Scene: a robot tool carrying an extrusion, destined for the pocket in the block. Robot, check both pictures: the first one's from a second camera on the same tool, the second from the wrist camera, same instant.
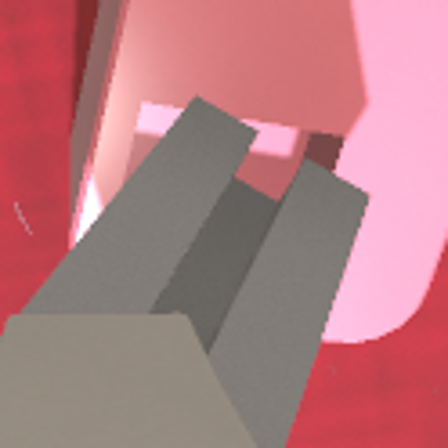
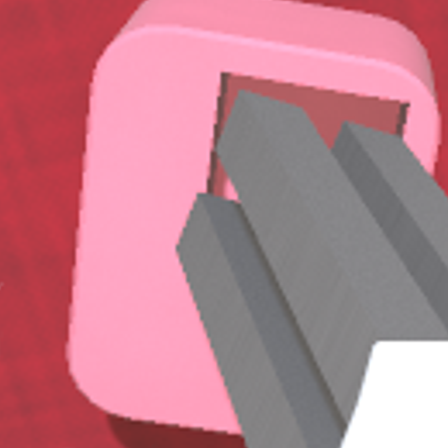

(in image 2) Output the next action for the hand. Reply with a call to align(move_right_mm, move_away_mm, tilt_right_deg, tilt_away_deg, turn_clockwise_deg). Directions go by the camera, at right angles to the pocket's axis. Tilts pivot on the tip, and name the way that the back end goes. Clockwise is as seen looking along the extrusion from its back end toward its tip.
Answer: align(1.8, -1.2, -19, -5, -14)
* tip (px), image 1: [235, 223]
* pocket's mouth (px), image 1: [219, 208]
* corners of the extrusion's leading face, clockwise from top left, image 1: [195, 95], [371, 194], [274, 345], [110, 249]
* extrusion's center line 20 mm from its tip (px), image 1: [208, 273]
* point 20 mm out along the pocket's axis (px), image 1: [231, 276]
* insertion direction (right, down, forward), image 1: [0.03, -0.49, 0.87]
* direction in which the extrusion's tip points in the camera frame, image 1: [0.33, -0.34, 0.88]
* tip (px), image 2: [288, 192]
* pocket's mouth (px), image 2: [302, 175]
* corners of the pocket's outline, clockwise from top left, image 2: [221, 71], [409, 102], [377, 273], [198, 245]
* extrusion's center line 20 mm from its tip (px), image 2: [321, 250]
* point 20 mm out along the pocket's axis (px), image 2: [295, 218]
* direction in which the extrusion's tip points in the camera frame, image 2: [-0.31, -0.48, 0.82]
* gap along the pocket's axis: 6.0 mm
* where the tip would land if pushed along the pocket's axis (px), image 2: [290, 180]
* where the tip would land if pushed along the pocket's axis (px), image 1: [232, 204]
